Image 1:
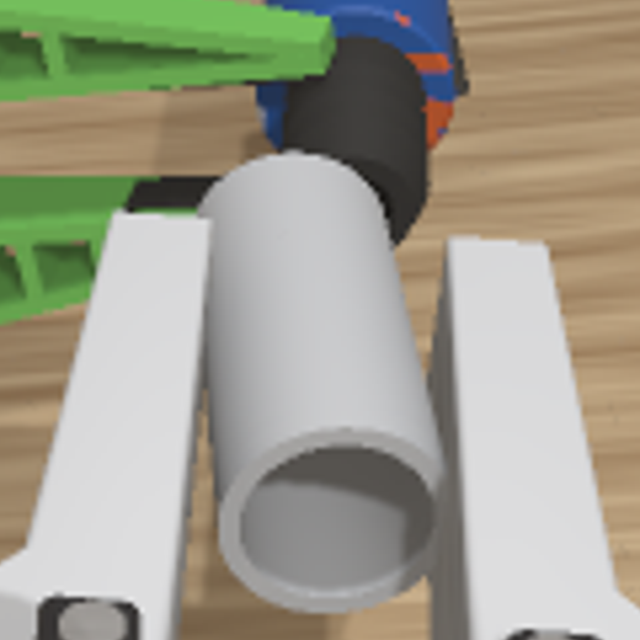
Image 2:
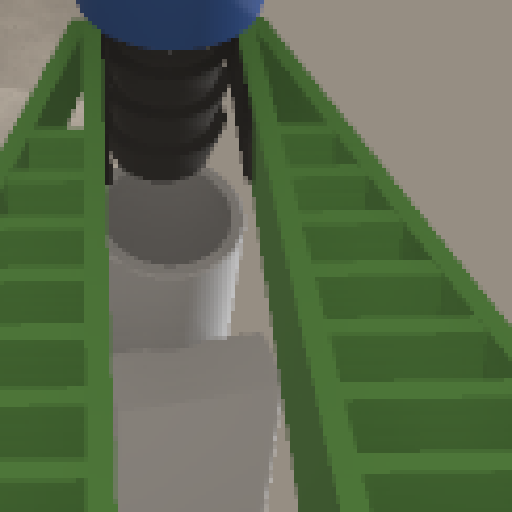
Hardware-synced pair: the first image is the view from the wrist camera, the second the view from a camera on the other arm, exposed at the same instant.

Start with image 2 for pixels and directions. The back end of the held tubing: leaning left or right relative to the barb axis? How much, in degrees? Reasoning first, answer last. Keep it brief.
Leading end at [166, 213]
20 mm back along its center line: [155, 312]
If it were straight, that would be at [159, 326]
The difference has a component of 5.0 px left
At about 7.72 px/mm, that's 5.0 / 7.72 = 0.6 mm
Its back end leans asin(0.6 / 20) = 2° that way, so its leading end points right
Final answer: 2° left
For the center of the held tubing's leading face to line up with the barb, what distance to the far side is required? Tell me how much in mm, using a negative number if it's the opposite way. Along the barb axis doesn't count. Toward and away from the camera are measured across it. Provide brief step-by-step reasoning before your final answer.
Image 2: leading end at [166, 213], barb at [160, 149]
Image 1: leading end at [288, 237], barb at [354, 210]
Let g be the gap along the axis, d the offset away from image 2's camera, and s the offset to the right in image 2
s ≈ 1.2 mm
In image 2 it looks 7.8 mm out along the axis: 0.75 g - 0.67 d = 7.8
In image 1 it looks -6.5 mm across the axis (right is positive): 0.98 d - 0.22 s = -6.5
Solving: g = 4.7 mm, d = -6.4 mm
Final answer: 6.4
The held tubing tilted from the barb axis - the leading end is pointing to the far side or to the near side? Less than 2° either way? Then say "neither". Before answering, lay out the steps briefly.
Leading end at [166, 213]
20 mm back along its center line: [155, 312]
If it were straight, that would be at [159, 326]
The difference has a component of 13.0 px to the far side
At about 5.77 px/mm, that's 13.0 / 5.77 = 2.3 mm
Its back end leans asin(2.3 / 20) = 7° that way, so its leading end points to the near side
Final answer: near side
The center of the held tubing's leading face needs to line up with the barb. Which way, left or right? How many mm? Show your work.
Leading end at [166, 213], barb at [160, 149]
Gap along the axis ≈ 4.7 mm
Pushed straight on, it lands at [168, 185]
Its miss has a component of 9.6 px right
Scale that way ≈ 8.18 px/mm
Offset = 9.6 / 8.18 = 1.2 mm
Final answer: 1.2 mm left
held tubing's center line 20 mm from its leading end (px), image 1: [308, 353]
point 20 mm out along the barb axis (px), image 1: [354, 321]
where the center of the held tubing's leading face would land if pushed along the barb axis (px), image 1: [289, 213]
